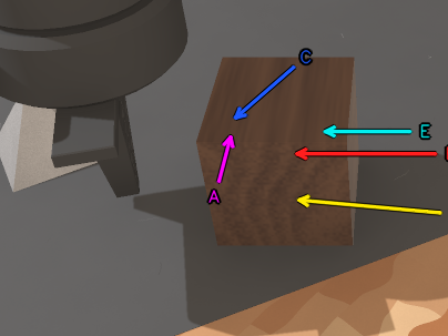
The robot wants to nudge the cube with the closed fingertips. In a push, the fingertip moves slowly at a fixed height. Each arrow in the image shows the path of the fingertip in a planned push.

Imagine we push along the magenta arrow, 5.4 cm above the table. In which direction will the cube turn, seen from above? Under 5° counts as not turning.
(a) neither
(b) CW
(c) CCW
b
